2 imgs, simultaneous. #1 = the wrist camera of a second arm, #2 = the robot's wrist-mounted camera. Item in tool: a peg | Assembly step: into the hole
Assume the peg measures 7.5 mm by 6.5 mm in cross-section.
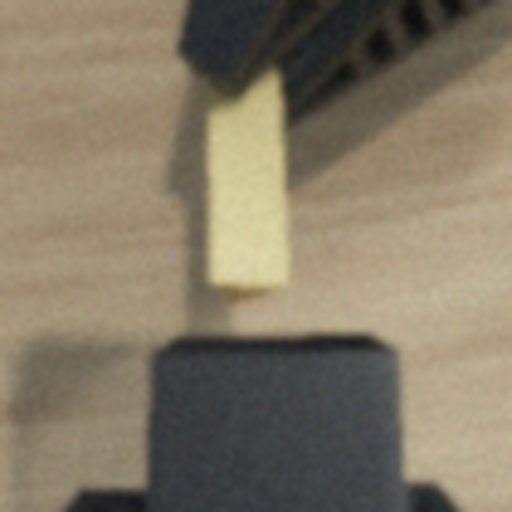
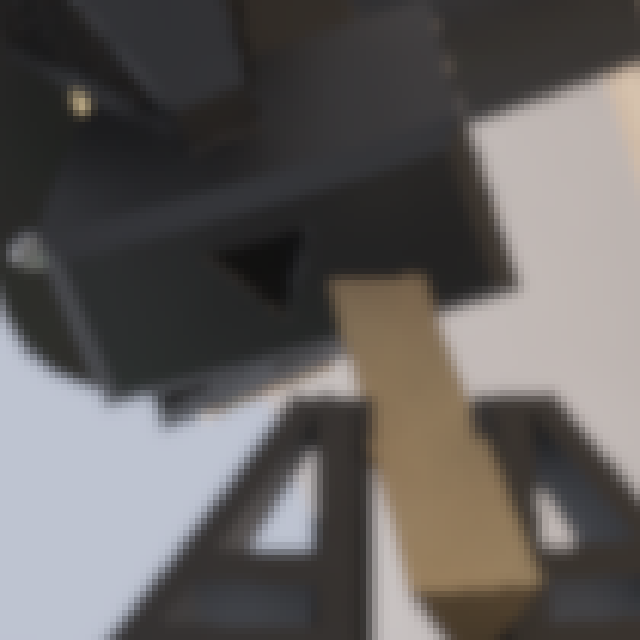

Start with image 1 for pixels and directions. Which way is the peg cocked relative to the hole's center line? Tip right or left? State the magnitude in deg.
Right, 1°
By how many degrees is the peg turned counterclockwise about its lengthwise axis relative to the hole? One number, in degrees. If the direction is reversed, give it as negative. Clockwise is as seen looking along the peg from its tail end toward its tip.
-20
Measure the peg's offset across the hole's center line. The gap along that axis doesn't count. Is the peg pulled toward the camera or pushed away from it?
pushed
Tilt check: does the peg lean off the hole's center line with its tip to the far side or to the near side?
Near side
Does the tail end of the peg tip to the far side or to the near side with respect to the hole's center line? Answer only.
Far side
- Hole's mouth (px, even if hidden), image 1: (237, 375)
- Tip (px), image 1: (244, 291)
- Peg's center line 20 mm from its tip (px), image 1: (239, 115)
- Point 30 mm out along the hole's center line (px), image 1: (233, 76)
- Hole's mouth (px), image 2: (267, 267)
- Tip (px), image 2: (375, 303)
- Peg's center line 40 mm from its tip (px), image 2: (457, 568)
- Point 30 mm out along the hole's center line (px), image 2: (258, 441)
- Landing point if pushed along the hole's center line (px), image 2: (370, 251)
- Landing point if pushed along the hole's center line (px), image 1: (245, 392)
